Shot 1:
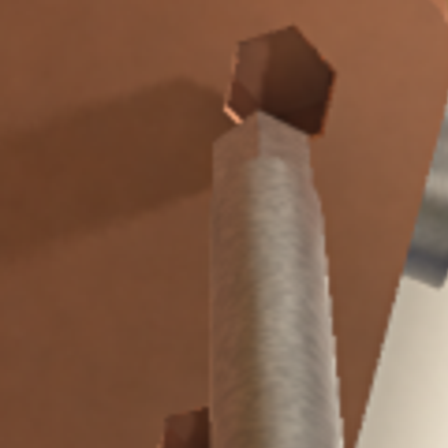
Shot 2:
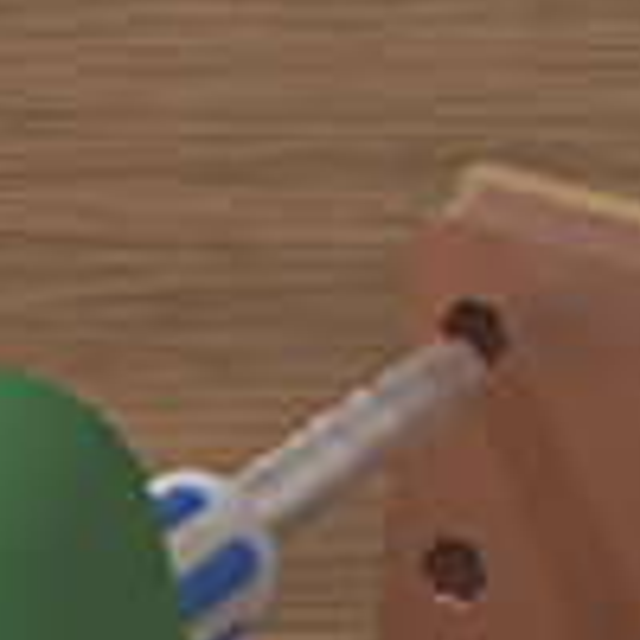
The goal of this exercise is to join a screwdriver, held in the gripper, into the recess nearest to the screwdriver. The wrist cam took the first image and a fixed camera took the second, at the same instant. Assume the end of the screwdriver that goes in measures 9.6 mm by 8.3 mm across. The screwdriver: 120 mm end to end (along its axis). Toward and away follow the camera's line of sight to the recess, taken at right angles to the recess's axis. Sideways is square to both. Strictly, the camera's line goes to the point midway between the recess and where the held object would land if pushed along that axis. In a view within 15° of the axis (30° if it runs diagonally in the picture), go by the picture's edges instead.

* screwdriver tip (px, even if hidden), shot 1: [262, 165]
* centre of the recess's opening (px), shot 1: [280, 90]
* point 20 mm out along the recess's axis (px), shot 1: [272, 153]
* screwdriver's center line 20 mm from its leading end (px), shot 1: [267, 272]
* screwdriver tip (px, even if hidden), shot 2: [455, 373]
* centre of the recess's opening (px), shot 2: [474, 335]
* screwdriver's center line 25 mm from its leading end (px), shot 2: [376, 428]
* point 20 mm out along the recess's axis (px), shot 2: [394, 386]
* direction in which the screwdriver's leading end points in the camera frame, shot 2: [0.51, -0.29, 0.81]
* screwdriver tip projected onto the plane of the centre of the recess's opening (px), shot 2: [498, 345]
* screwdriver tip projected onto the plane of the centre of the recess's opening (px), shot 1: [267, 131]
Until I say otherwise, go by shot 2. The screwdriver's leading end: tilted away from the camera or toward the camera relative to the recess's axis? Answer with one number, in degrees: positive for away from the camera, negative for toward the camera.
9
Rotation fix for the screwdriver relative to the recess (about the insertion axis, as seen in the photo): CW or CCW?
CW
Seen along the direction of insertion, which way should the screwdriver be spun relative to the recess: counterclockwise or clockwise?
It should be spun clockwise.
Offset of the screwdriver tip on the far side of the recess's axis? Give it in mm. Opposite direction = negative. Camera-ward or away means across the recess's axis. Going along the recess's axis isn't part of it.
-2
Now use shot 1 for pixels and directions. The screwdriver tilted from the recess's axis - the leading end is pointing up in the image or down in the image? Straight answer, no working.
up
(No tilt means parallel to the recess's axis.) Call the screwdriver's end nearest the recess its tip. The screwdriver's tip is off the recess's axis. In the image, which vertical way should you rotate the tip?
Down
